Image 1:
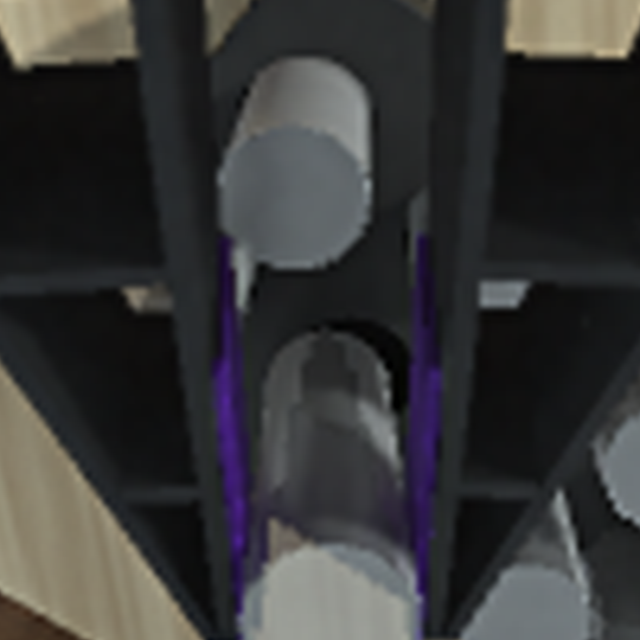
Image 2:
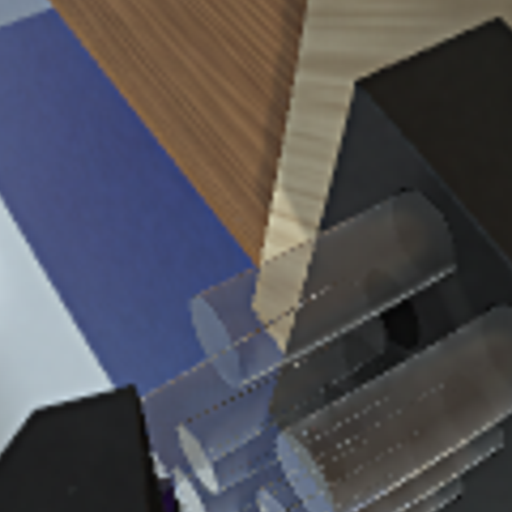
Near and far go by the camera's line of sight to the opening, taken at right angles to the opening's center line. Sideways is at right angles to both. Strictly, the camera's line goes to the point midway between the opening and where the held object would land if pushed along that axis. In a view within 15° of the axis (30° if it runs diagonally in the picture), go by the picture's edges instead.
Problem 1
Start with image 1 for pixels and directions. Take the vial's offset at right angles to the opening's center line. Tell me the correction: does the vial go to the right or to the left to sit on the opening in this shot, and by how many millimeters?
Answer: To the right, 3 millimeters
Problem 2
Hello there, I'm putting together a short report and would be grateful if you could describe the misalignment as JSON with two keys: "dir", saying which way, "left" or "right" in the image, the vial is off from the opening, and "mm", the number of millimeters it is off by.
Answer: {"dir": "left", "mm": 3}
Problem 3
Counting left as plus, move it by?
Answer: -3 mm
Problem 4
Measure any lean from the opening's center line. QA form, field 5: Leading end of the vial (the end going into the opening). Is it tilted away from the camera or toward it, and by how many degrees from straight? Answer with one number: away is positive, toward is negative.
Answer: 5°
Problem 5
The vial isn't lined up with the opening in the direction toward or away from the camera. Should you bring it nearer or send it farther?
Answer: Farther
